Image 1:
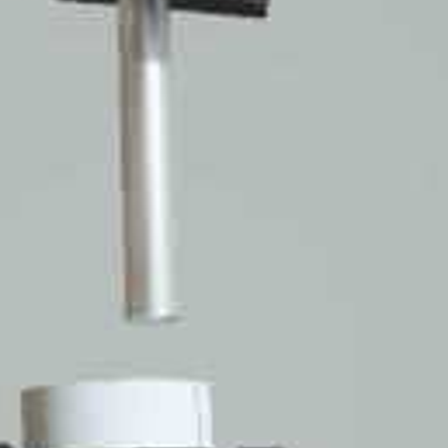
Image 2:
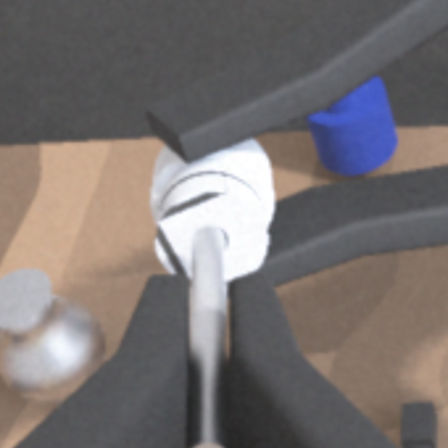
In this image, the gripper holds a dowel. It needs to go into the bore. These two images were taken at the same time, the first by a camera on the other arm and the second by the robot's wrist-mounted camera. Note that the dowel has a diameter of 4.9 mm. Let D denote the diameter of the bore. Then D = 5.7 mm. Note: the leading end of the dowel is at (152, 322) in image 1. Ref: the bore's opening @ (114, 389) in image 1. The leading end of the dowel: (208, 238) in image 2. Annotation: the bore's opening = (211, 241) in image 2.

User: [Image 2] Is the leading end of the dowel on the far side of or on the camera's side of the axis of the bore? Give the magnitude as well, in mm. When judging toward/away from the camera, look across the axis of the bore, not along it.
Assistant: 3.7 mm to the camera's side

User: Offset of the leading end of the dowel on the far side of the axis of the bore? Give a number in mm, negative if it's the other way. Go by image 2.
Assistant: -3.7

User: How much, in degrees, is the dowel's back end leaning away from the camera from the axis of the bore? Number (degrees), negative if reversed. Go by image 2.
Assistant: -1
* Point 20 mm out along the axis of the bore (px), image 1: (106, 177)
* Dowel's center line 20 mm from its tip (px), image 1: (146, 112)
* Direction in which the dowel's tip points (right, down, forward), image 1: [0.03, 1.00, -0.06]
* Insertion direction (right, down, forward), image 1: [0.04, 1.00, -0.07]
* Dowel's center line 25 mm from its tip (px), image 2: (208, 325)
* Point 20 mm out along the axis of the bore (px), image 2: (210, 308)
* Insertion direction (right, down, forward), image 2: [0.00, -0.47, 0.88]
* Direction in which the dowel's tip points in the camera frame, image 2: [-0.01, -0.46, 0.89]
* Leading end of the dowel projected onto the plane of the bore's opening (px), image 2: (208, 220)
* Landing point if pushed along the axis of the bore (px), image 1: (155, 387)
